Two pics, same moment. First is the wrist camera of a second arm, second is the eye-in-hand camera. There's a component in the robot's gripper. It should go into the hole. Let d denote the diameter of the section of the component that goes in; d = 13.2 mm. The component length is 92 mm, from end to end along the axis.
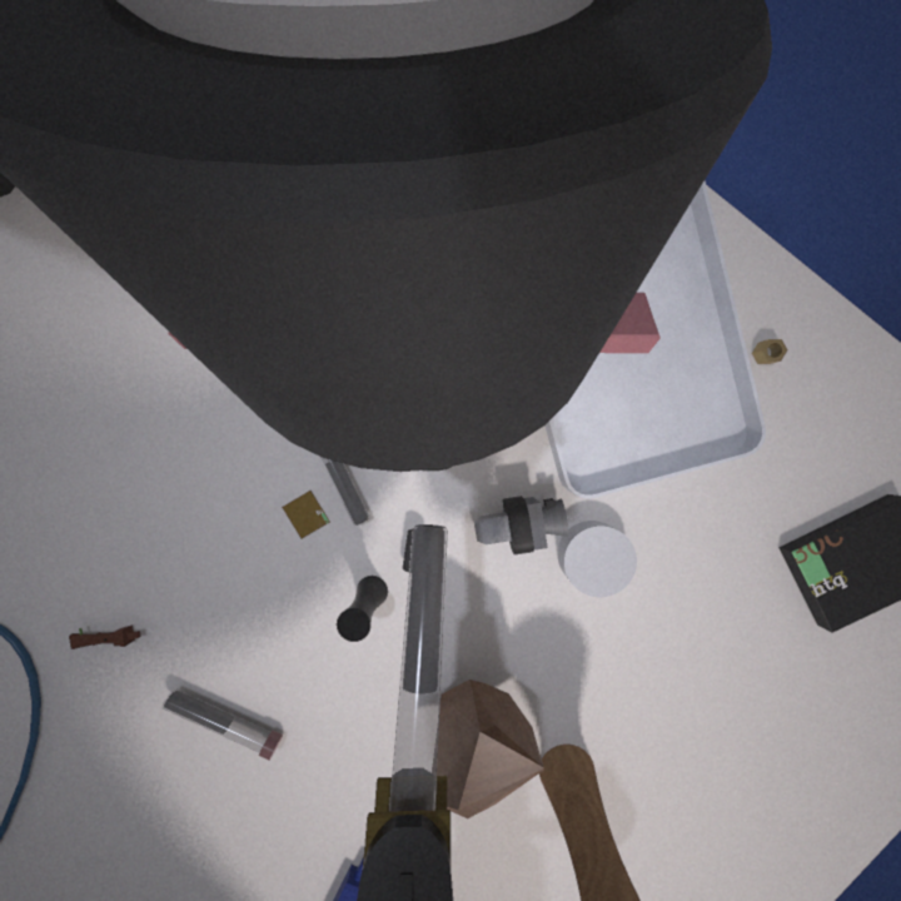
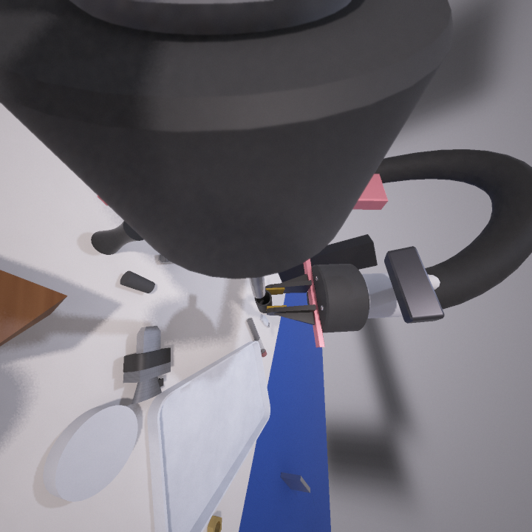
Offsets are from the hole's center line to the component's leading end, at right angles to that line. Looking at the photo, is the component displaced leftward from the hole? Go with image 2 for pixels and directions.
Yes
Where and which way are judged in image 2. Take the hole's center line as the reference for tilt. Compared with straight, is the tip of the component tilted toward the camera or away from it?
The tip is tilted 1.6° toward the camera.
